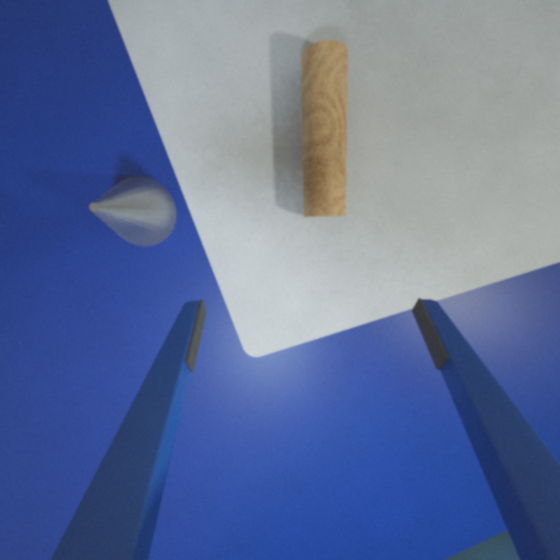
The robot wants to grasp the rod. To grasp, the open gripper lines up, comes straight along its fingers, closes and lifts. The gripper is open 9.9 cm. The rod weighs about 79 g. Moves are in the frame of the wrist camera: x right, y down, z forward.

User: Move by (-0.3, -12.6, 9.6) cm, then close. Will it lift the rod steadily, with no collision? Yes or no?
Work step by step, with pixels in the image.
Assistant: Open fingertips: (233, 140) and (354, 140)
Their height above the table: 2.3 cm
Way in: clear.
The fingers overlap it by 2.0 cm from their tips.
Width at the pads: 3.6 cm
Once gripped, the pads press on it about 5° from head-on.
Weight: about 79 g
Center of mass: (324, 140)
The pads can hold that.
Answer: Yes
